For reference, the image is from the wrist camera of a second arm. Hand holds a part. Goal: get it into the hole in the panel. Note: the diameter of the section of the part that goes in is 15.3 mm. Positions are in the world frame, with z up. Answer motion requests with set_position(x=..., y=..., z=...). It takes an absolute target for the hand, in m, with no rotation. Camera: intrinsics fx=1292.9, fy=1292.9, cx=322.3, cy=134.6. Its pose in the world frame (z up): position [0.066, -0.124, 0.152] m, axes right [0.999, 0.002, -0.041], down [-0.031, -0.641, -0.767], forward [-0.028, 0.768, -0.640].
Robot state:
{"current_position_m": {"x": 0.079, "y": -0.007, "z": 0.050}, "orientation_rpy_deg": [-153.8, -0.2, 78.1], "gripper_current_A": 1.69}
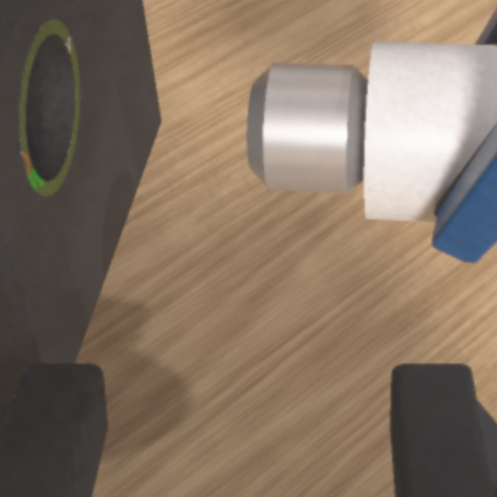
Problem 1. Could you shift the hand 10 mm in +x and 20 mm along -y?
set_position(x=0.089, y=-0.027, z=0.050)
